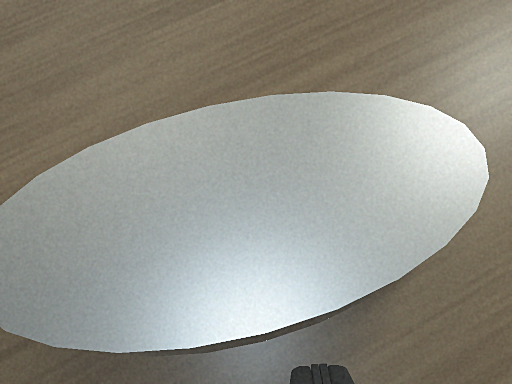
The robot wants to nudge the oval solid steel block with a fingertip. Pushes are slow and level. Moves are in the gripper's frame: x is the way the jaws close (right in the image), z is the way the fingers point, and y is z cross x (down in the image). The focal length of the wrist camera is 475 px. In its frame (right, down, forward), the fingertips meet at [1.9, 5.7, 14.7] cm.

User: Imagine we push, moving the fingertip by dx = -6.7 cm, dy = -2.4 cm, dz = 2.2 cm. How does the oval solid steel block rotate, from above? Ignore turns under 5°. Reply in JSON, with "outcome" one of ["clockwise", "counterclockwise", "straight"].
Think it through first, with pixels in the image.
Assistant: The push goes from [318, 375] to [109, 277].
In the image, it goes mostly left.
The center of mass is at [238, 228]. Projected to the push's height, it's at [239, 232].
The push's line passes below the center of mass.
Pushing left, below the center of mass, turns it clockwise.
Answer: {"outcome": "clockwise"}
